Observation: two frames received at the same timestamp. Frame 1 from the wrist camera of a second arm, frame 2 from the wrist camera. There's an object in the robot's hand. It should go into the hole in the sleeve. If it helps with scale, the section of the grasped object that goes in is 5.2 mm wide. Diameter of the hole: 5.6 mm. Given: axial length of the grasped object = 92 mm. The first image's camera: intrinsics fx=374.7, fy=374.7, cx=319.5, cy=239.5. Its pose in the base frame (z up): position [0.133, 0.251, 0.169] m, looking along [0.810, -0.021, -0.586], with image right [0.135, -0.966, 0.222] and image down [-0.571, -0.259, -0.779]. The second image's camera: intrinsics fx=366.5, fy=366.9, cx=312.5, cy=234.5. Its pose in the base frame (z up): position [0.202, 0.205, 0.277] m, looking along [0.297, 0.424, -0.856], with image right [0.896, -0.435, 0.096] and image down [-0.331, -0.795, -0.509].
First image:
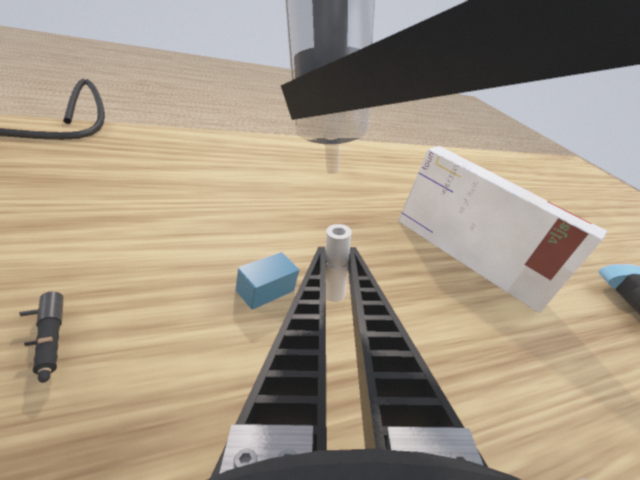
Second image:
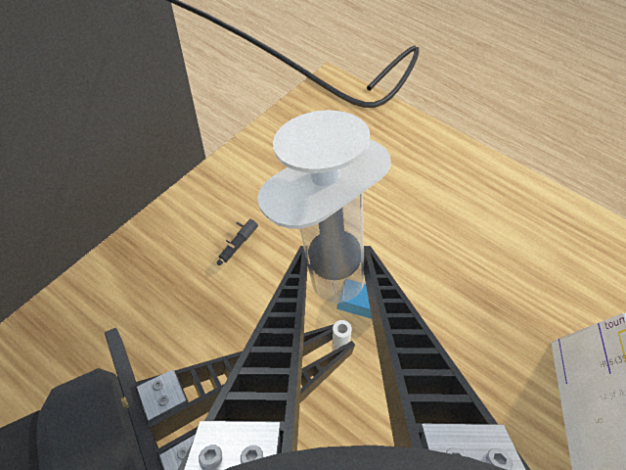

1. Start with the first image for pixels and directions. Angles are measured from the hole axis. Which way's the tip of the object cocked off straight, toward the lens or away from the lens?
Away
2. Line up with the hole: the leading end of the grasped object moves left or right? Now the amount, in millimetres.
right, 3.9 mm
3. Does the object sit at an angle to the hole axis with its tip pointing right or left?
right
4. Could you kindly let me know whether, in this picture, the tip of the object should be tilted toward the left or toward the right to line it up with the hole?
The tip should be tilted toward the left.
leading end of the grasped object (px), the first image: (332, 170)
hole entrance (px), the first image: (338, 231)
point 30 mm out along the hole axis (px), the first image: (343, 161)
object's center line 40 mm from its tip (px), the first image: (330, 48)
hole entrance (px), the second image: (342, 328)
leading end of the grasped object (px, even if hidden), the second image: (339, 298)
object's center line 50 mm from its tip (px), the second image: (331, 230)
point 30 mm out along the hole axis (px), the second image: (345, 299)
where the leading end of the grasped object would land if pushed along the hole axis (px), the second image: (337, 323)
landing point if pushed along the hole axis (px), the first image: (329, 231)
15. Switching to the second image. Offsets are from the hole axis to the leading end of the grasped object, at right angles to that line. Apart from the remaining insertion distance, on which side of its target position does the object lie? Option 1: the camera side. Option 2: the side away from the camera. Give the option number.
2
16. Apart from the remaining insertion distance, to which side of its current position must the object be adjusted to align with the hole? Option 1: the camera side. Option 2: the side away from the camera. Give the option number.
1
